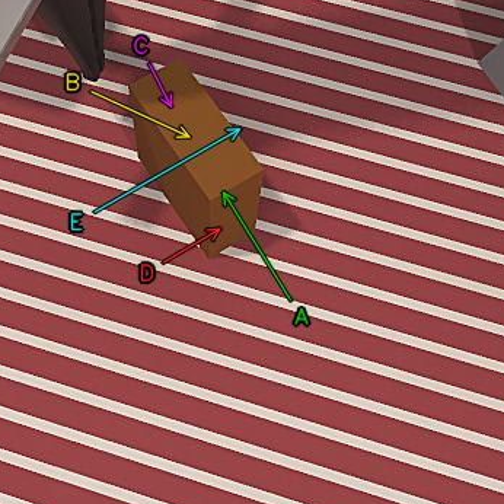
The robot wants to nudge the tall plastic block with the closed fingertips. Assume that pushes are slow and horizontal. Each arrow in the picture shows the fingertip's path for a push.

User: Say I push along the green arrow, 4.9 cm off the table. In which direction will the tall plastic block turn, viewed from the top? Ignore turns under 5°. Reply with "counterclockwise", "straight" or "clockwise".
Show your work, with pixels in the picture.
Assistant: The push goes from (290, 300) to (223, 192).
In the picture, it goes mostly up.
The center of mass is at (195, 162). Projected to the push's height, it's at (194, 144).
The push's line passes through the center of mass.
Pushing up, through the center of mass, slides it with almost no turn.
Answer: straight
